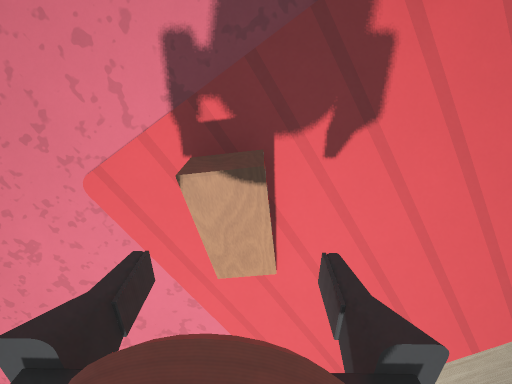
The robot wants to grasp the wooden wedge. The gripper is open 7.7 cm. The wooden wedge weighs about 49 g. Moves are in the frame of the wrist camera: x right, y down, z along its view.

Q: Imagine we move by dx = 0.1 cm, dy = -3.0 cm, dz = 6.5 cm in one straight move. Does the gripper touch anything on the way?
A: Yes

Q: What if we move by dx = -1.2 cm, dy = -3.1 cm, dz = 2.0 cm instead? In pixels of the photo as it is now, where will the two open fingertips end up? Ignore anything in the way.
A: [146, 197] and [288, 198]

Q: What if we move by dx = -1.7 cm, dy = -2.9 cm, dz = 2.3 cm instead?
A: [139, 202] and [278, 203]
